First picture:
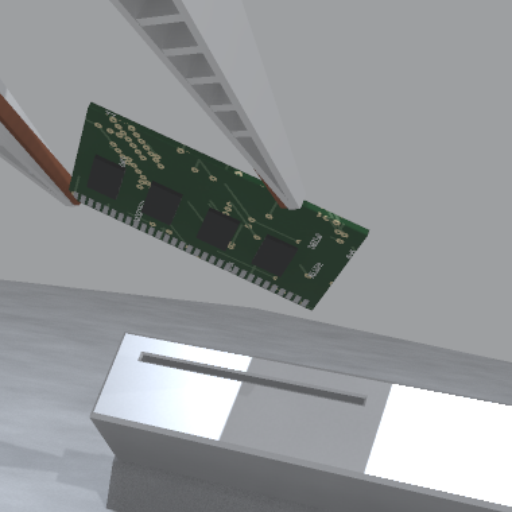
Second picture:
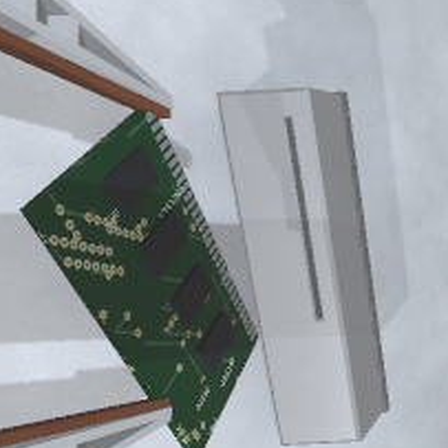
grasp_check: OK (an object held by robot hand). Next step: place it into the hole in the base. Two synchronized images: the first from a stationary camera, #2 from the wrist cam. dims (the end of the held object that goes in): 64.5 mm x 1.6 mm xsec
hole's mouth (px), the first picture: [247, 377]
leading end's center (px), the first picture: [189, 250]
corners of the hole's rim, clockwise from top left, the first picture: [145, 354], [361, 396], [359, 403], [143, 360]
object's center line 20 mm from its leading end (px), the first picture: [208, 211]
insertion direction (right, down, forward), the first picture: [0.27, 0.62, 0.73]
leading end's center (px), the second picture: [210, 236]
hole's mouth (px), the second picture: [303, 222]
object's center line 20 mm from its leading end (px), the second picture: [171, 292]
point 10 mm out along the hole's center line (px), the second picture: [289, 226]
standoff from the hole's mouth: 56.8 mm
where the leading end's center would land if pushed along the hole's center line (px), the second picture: [310, 212]
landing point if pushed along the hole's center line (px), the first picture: [239, 367]
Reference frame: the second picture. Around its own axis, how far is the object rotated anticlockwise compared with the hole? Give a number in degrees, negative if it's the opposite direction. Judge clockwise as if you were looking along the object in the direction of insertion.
-2.9
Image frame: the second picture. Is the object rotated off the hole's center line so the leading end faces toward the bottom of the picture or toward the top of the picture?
up
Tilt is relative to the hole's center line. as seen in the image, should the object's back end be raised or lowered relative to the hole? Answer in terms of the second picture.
it should be raised.
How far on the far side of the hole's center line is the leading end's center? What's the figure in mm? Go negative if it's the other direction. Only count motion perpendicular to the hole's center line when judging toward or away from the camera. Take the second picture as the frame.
-3.2
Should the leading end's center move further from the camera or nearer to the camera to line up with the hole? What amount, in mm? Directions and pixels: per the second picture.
further, 3.2 mm
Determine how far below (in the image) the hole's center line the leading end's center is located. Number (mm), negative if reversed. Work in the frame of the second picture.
-2.5
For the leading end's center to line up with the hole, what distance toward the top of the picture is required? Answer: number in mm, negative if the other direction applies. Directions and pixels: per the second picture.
-2.5
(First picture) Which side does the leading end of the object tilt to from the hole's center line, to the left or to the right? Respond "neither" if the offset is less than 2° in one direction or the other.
left
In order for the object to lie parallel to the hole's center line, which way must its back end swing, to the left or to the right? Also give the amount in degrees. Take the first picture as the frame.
left, 21.6°
